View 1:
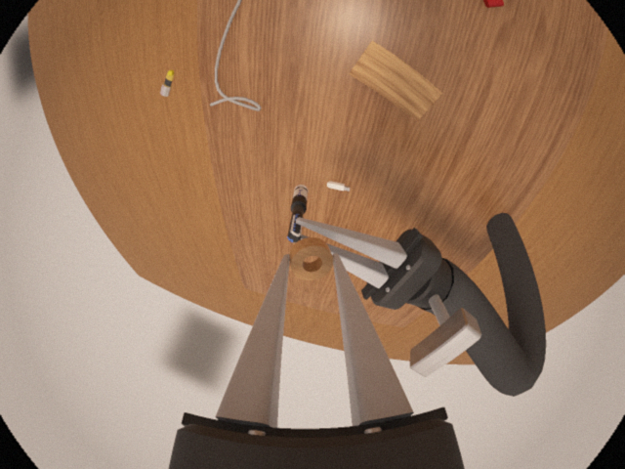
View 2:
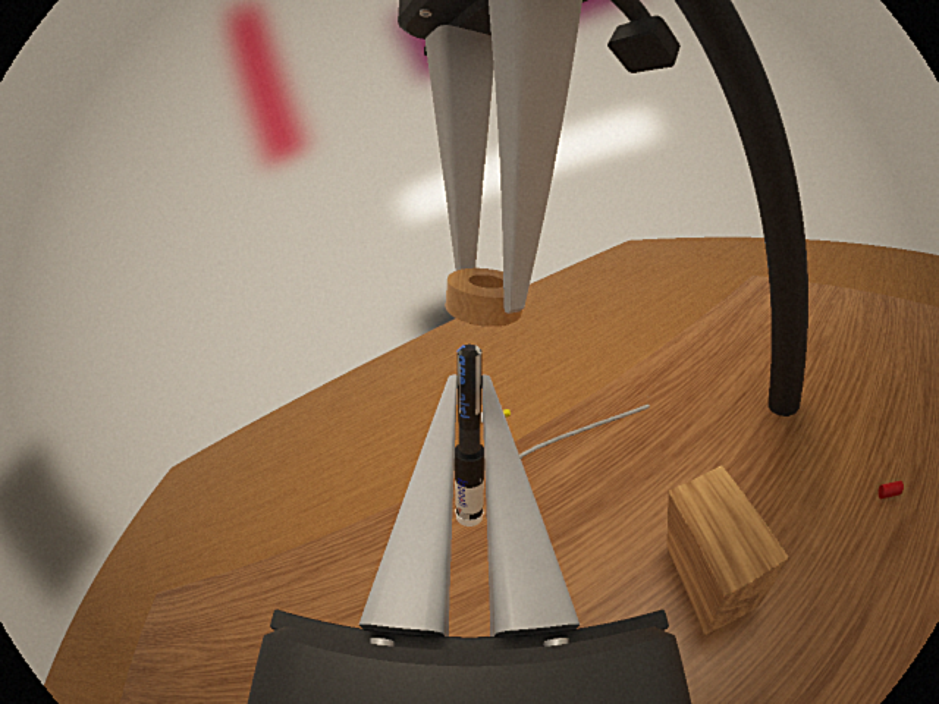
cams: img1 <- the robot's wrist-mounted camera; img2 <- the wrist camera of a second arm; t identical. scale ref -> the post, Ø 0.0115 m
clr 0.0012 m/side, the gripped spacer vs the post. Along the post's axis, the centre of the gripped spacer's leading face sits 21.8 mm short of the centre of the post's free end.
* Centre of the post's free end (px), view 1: (294, 238)
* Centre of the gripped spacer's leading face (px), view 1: (309, 254)
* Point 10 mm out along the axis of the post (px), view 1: (293, 245)
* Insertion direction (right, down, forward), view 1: [0.00, -0.50, 0.87]
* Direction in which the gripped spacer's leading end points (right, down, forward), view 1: [-0.17, -0.49, 0.85]
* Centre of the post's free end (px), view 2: (469, 347)
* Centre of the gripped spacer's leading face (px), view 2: (483, 308)
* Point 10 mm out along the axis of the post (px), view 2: (469, 326)
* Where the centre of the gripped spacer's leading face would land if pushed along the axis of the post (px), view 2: (483, 359)
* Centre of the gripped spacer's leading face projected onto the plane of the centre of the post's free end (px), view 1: (310, 239)
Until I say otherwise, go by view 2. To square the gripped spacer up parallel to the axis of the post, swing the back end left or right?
Left
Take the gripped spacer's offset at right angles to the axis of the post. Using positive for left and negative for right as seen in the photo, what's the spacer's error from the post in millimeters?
-5.8 mm
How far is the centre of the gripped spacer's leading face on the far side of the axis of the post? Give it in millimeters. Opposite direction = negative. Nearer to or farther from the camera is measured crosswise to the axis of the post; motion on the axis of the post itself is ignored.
-11.8
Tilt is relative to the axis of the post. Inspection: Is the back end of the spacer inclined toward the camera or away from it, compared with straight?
The back end is inclined 9° toward the camera.
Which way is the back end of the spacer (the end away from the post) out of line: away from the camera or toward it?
Toward it
